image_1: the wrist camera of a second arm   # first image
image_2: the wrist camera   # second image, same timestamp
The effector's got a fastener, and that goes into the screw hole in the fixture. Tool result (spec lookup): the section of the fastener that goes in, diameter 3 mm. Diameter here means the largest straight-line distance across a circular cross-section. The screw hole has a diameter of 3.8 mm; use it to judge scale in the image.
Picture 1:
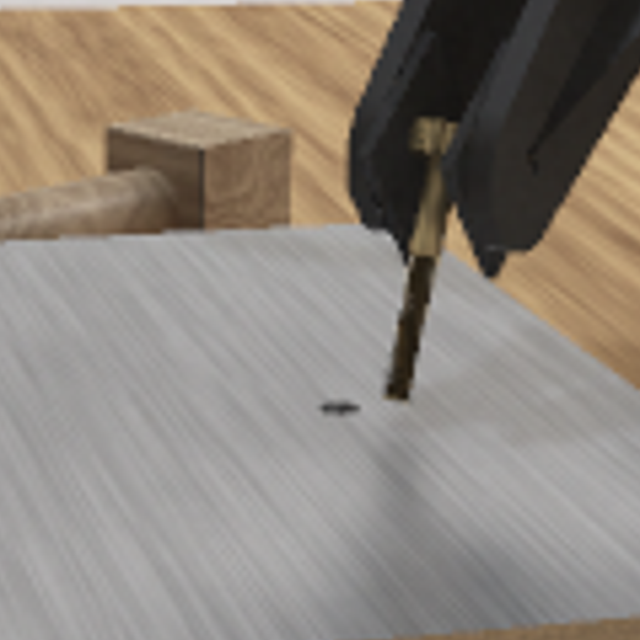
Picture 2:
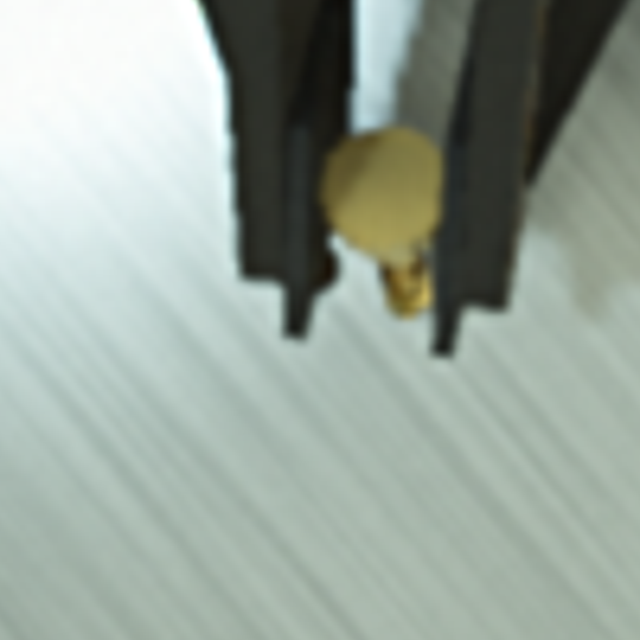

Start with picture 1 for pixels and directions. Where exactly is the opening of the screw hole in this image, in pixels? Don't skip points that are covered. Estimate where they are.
(339, 408)

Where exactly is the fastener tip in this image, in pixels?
(395, 401)

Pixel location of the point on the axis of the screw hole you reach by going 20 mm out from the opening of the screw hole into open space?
(343, 200)

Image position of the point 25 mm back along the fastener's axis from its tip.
(449, 136)

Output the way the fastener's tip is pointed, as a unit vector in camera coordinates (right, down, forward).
[-0.21, 0.97, -0.14]

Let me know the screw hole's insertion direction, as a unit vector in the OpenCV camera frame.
[-0.01, 0.98, 0.18]

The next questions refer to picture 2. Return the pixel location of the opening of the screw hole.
(313, 267)

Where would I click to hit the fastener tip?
(406, 298)

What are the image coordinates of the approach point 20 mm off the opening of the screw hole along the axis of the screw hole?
(265, 309)

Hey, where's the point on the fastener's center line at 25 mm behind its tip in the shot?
(386, 190)

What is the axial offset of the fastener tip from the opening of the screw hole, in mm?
2.1 mm

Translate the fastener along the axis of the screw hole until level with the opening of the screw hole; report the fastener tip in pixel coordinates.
(409, 294)

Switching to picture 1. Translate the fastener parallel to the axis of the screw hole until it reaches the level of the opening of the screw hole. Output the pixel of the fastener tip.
(395, 422)

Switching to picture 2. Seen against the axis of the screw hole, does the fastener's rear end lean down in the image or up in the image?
Up

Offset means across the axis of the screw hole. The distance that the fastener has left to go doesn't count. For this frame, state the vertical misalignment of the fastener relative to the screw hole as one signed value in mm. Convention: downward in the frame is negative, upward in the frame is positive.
-1.8 mm

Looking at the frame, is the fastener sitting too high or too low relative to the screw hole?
Too low

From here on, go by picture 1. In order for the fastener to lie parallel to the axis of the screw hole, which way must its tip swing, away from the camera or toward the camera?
Away

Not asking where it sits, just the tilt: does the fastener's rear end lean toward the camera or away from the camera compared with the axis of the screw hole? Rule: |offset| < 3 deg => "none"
Away
